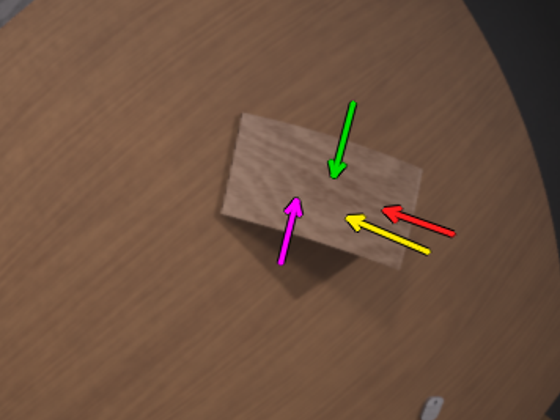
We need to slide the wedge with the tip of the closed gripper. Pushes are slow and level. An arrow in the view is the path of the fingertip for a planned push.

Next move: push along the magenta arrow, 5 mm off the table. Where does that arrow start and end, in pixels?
From (280, 262) to (296, 200)

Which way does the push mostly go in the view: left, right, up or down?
up

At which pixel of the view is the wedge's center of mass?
(340, 195)

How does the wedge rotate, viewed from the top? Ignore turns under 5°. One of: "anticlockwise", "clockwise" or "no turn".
clockwise
